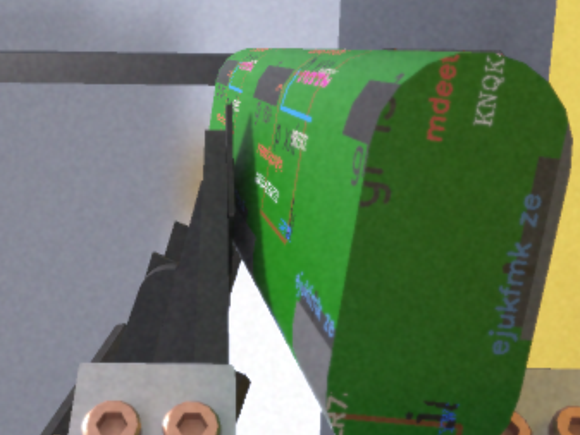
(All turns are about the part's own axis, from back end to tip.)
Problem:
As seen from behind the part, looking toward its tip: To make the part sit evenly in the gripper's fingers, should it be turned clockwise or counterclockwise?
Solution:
counterclockwise
